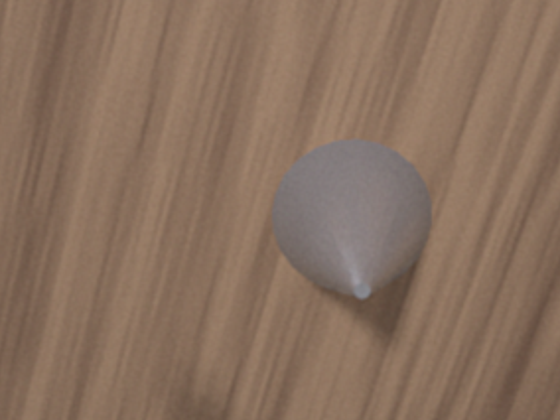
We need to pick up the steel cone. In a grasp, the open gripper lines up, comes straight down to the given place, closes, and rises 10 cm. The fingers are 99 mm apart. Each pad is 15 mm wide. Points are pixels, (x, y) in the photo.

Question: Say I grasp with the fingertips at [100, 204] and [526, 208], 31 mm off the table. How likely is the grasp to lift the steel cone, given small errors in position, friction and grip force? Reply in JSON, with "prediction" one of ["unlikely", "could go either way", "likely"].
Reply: {"prediction": "unlikely"}
